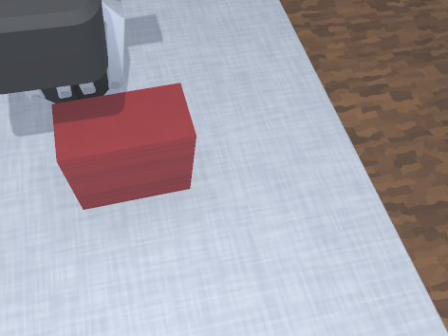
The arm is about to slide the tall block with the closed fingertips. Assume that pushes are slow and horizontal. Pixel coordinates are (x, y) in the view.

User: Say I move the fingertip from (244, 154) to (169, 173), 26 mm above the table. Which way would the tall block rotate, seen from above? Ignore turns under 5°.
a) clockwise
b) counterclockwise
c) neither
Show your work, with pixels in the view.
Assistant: In the view, it goes mostly left.
The center of mass is at (128, 151).
The push's line passes below the center of mass.
Pushing left, below the center of mass, turns it clockwise.
Answer: a
